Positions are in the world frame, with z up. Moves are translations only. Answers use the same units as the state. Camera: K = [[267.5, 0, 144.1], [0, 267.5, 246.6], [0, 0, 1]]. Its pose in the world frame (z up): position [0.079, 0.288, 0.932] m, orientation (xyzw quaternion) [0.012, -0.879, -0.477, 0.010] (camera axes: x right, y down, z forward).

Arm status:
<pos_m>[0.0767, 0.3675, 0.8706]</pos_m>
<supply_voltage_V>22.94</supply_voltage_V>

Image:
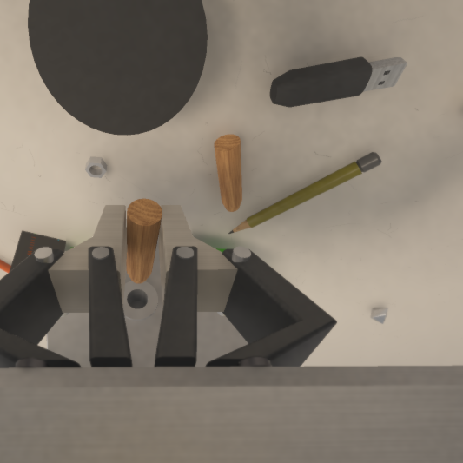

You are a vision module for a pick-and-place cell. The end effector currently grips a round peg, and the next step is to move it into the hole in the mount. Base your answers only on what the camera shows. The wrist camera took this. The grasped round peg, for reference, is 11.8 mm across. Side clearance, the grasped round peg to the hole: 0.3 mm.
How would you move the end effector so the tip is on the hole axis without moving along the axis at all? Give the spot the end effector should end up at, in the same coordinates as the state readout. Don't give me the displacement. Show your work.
Now at [0.0767, 0.3675, 0.8706]
Move by [0.0003, 0.0000, -0.0028]
x: 0.0767 + 0.0003 = 0.0770
y: 0.3675 + 0.0000 = 0.3675
z: 0.8706 - 0.0028 = 0.8678
=> [0.0770, 0.3675, 0.8678]

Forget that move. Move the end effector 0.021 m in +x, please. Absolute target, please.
[0.0977, 0.3675, 0.8706]
